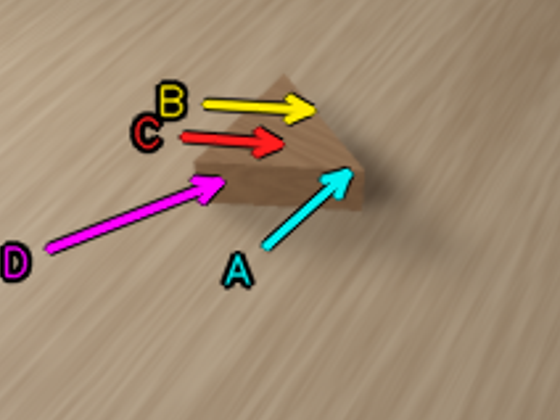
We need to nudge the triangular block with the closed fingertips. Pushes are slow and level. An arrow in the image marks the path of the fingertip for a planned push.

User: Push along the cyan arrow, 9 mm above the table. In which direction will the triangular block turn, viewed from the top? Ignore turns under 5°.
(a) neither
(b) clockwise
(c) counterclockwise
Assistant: c
